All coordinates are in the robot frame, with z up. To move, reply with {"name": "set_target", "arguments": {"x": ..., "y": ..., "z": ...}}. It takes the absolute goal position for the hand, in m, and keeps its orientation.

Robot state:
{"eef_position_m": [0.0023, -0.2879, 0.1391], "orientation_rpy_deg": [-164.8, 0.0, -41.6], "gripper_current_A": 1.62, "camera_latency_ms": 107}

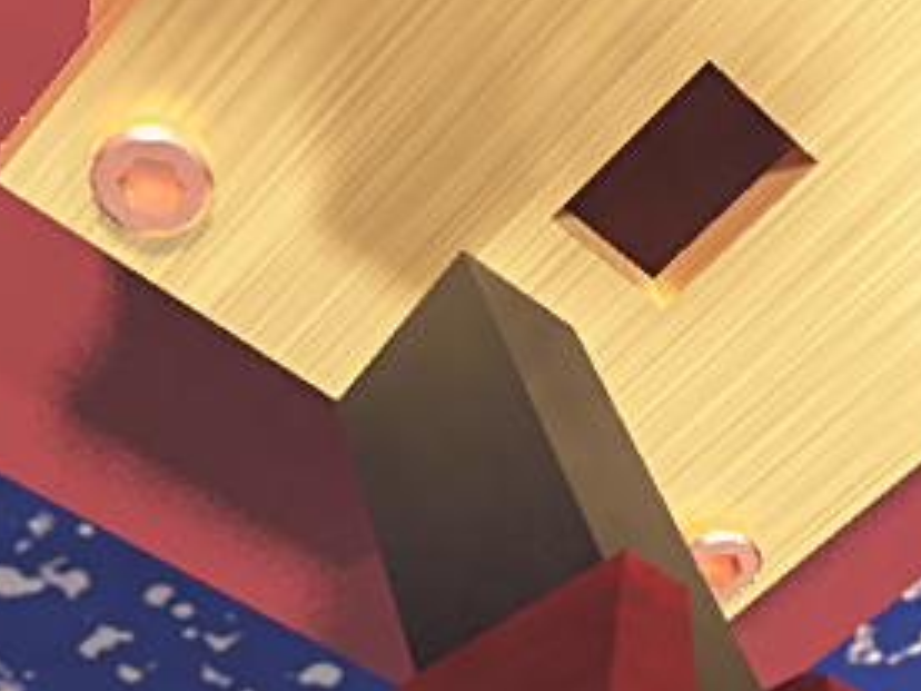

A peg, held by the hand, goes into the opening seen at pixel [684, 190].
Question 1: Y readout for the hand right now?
-0.2879 m

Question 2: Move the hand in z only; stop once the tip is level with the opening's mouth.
{"name": "set_target", "arguments": {"x": 0.0023, "y": -0.2879, "z": 0.1316}}

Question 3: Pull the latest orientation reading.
[-164.8, 0.0, -41.6]
